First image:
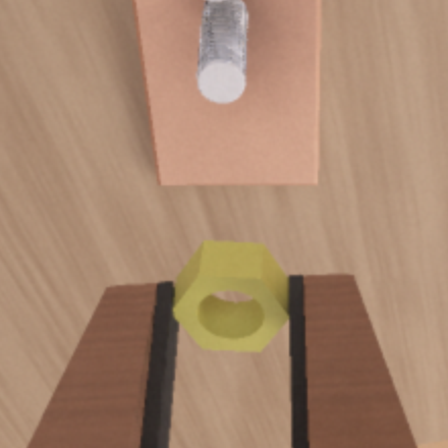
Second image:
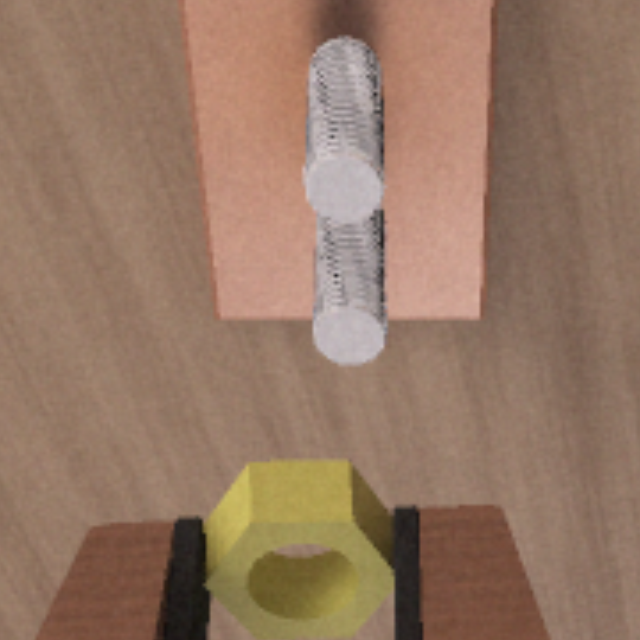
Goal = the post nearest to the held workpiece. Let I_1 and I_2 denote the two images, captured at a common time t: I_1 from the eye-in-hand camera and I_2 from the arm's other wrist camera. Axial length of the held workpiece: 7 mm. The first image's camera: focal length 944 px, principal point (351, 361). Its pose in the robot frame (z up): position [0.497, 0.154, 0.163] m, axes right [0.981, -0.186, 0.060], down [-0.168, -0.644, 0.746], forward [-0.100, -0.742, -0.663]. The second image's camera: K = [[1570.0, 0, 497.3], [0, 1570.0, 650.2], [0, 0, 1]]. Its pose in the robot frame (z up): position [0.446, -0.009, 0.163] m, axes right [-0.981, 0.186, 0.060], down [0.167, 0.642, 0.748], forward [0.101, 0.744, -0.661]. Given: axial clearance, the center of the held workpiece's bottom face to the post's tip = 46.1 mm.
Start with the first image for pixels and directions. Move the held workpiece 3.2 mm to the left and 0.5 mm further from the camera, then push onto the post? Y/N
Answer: No. Tilt the held workpiece's rear end 3° to the right, pivoting on its leading end. Then make that move, and slide it straight on.
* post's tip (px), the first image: (220, 83)
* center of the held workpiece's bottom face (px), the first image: (234, 278)
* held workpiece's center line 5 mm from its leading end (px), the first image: (231, 305)
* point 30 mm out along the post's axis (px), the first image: (214, 201)
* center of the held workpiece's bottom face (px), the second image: (300, 519)
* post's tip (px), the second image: (344, 189)
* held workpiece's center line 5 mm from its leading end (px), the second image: (302, 565)
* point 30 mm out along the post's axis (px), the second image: (343, 385)
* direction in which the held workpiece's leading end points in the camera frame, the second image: [-0.11, -0.76, 0.64]
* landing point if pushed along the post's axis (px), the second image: (311, 191)
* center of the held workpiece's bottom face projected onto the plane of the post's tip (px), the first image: (240, 82)
